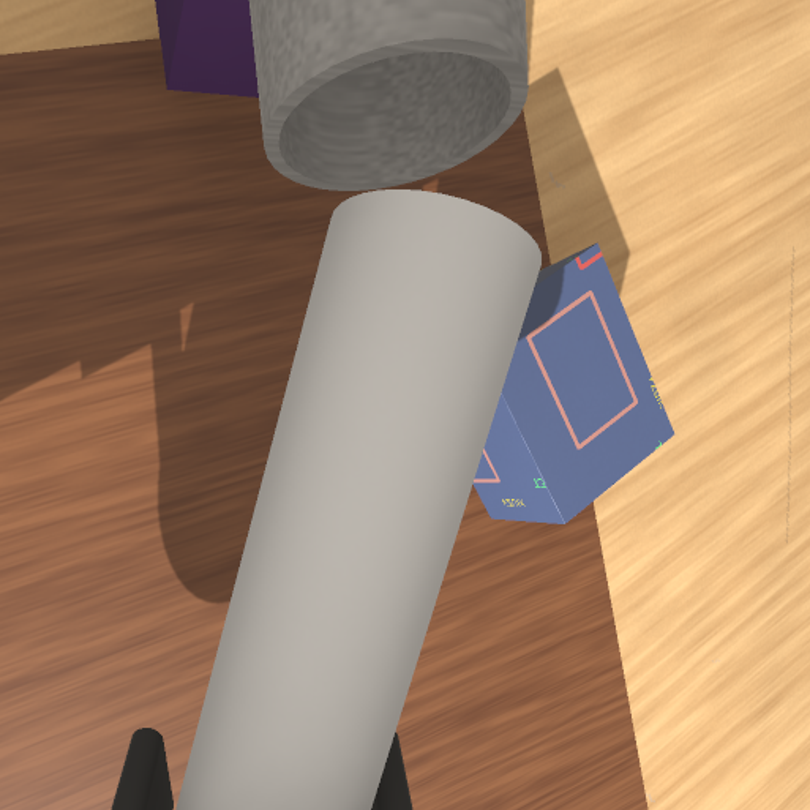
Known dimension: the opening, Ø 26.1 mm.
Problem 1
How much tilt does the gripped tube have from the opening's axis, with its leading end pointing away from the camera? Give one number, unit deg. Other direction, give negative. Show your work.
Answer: If it were straight, the gripped tube would be seen about 73° from end-on
It's seen about 68° from end-on
Its tail end leans 73 - 68 = 5° closer to the camera, so its leading end points farther from the camera
=> 5
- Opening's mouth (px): (390, 130)
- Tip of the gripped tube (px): (432, 248)
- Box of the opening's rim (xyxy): [279, 51, 511, 184]
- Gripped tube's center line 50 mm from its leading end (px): (319, 642)
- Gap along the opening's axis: 13.2 mm
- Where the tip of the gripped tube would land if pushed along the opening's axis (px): (424, 126)
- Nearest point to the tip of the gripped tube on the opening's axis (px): (399, 251)
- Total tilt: 21°
